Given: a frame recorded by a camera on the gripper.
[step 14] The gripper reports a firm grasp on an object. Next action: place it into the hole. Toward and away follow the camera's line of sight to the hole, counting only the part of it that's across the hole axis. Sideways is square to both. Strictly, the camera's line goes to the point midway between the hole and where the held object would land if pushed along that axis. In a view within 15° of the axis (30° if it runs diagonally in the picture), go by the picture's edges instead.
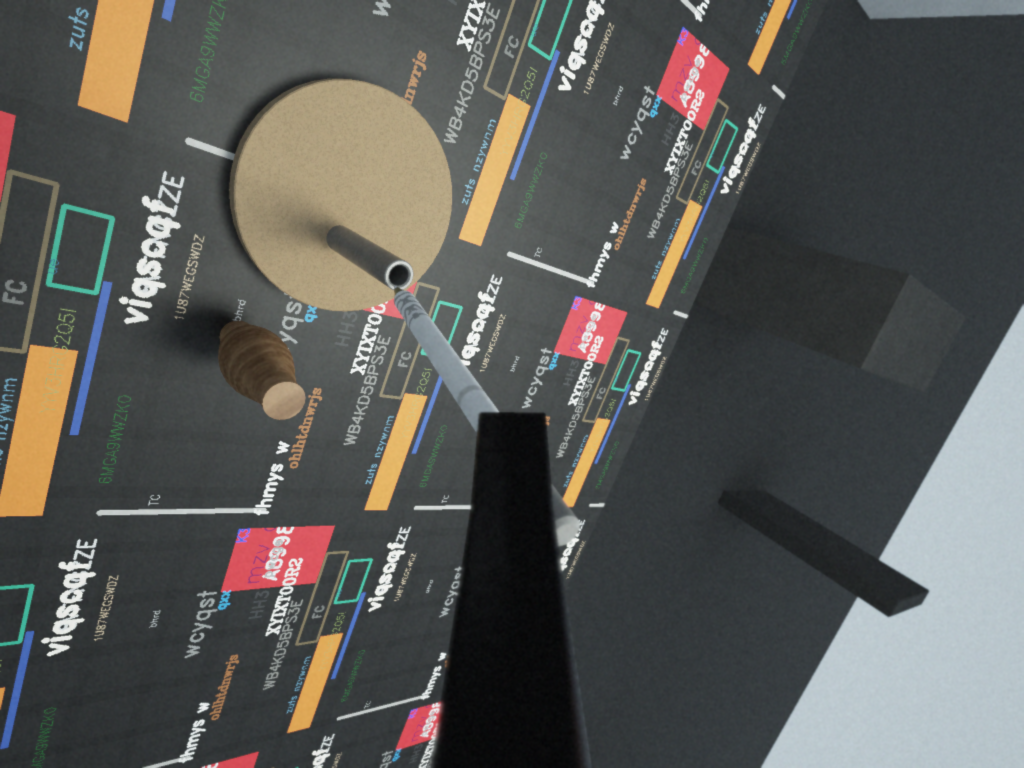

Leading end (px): (394, 286)
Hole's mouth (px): (399, 275)
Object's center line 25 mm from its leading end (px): (412, 313)
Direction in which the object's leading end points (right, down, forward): [-0.40, -0.47, 0.79]
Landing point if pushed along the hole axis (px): (392, 285)
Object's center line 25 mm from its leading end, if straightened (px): (426, 307)
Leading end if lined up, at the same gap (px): (402, 277)
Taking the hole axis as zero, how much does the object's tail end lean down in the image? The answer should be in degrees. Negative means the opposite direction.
9
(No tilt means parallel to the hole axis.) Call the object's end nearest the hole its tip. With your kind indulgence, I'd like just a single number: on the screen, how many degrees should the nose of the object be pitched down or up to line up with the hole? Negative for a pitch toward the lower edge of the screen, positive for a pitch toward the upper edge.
-9°
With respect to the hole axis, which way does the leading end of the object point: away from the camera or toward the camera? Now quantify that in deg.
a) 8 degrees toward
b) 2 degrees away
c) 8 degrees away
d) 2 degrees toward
c
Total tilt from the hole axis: 12 degrees
